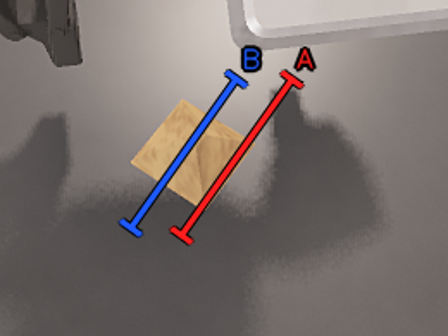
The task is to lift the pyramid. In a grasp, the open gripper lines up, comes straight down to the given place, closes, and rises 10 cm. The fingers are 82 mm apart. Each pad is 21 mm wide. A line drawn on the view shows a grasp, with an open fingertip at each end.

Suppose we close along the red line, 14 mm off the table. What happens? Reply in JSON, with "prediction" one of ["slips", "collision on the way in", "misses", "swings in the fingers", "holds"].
{"prediction": "misses"}
